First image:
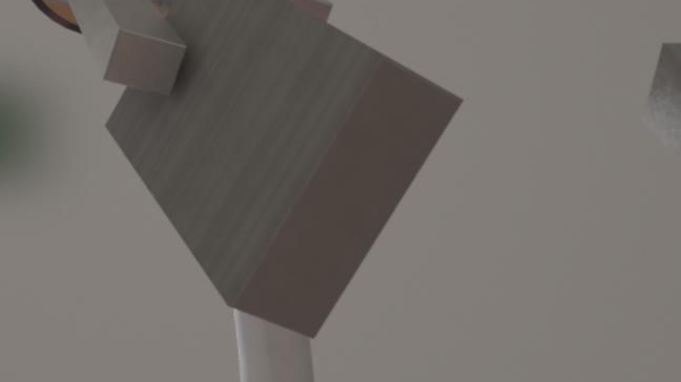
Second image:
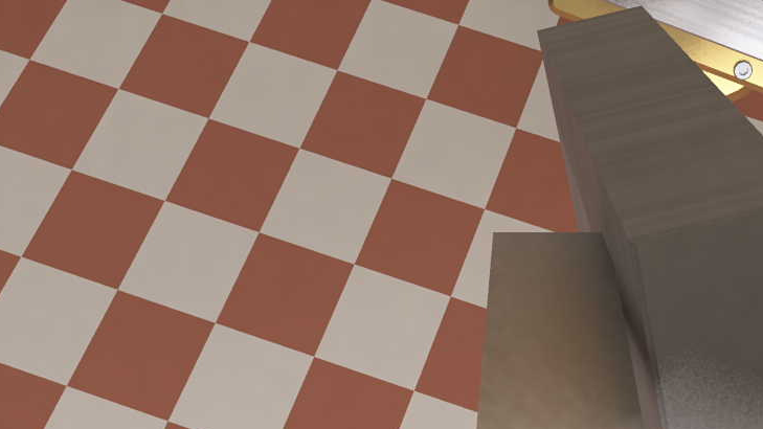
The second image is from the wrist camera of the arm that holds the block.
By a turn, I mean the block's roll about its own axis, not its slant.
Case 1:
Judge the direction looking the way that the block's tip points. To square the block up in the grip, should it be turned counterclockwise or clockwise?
clockwise

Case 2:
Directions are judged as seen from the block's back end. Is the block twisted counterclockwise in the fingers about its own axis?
yes

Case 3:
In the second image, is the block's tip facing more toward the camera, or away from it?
away

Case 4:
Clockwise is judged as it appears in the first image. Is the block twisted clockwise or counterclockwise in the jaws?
clockwise

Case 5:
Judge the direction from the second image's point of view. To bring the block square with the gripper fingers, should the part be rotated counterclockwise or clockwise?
clockwise
